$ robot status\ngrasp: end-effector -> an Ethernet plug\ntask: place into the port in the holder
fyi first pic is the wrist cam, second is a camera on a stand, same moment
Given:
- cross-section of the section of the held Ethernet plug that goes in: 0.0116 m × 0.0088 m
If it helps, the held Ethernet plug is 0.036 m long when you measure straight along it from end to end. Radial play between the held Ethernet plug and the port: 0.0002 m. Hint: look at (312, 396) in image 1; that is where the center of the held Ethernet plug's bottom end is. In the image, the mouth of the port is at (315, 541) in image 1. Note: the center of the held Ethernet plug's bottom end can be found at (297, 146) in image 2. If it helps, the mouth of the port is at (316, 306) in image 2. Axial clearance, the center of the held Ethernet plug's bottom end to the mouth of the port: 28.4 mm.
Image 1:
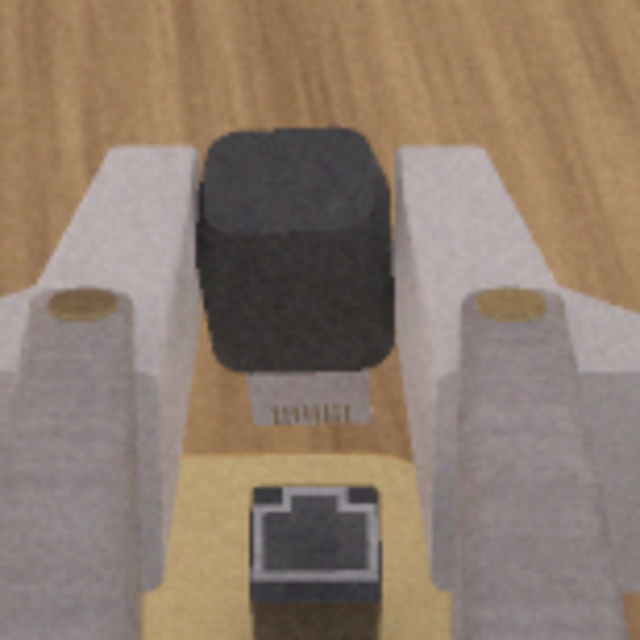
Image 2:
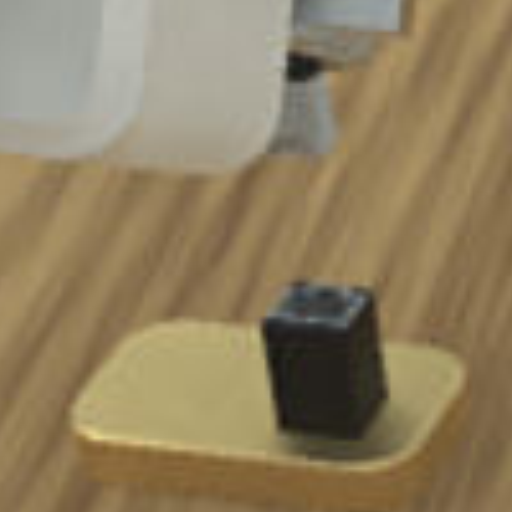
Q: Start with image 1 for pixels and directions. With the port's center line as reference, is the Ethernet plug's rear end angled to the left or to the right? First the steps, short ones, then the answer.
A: Tip at (312, 396)
30 mm back along its center line: (293, 220)
If it were straight, that would be at (309, 221)
The difference has a component of 16.8 px to the left
At about 11.55 px/mm, that's 16.8 / 11.55 = 1.5 mm
Its rear end leans asin(1.5 / 30) = 3° that way, so its tip points to the right
Final answer: Left

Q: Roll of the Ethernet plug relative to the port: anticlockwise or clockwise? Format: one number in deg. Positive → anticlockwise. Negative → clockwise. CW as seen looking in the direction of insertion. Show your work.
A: Across its tip, its midline runs from (255, 398) to (370, 394)
Matched to the port, that would run from (255, 398) to (370, 394)
So it's rolled about 0°
Final answer: 0

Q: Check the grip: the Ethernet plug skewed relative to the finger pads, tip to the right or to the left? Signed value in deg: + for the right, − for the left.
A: +4

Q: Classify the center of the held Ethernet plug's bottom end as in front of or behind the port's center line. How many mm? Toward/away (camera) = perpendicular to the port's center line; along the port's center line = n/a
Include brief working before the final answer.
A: Image 1: tip at (312, 396), port at (315, 541)
Image 2: tip at (297, 146), port at (316, 306)
Let g be the gap along the axis, d the offset away from image 1's camera, and s the offset to the right in image 1
s ≈ 0.0 mm
In image 1 it looks 14.2 mm out along the axis: 0.43 g + 0.9 d = 14.2
In image 2 it looks 25.4 mm out along the axis: 0.86 g + 0.46 d - 0.23 s = 25.4
Solving: g = 28.3 mm, d = 2.2 mm
Final answer: 2.2 mm behind
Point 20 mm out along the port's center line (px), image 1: (313, 456)
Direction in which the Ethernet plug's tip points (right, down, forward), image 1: [0.06, 0.65, 0.76]
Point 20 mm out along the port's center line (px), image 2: (299, 200)
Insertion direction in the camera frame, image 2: [0.11, 0.84, 0.53]
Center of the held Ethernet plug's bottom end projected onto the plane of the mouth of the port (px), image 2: (321, 299)
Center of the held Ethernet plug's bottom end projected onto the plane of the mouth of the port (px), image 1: (315, 523)

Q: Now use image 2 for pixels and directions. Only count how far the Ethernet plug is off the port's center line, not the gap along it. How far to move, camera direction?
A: 2.0 mm toward the camera.

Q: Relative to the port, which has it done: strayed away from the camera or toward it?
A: away
